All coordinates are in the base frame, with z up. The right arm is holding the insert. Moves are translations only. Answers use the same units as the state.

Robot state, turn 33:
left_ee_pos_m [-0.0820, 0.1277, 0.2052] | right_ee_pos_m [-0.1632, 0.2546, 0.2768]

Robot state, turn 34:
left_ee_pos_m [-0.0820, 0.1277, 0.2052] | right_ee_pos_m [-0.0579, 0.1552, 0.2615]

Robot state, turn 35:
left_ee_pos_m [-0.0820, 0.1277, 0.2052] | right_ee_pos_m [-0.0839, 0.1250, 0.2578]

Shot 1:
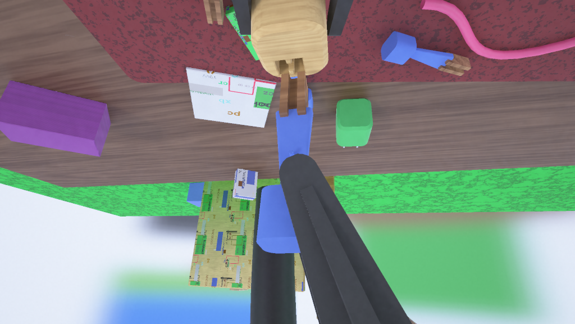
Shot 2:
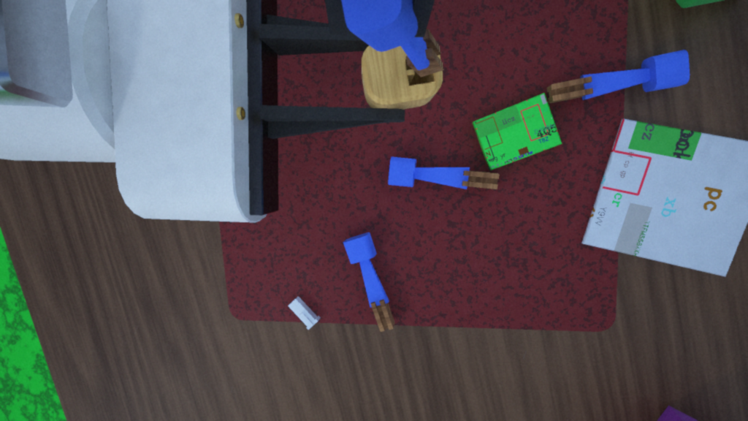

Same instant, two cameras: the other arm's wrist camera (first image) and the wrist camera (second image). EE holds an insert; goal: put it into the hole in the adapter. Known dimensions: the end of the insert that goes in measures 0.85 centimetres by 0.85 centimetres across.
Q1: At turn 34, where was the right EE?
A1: [-0.0579, 0.1552, 0.2615]
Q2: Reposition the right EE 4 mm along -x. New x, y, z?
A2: [-0.0879, 0.1250, 0.2578]
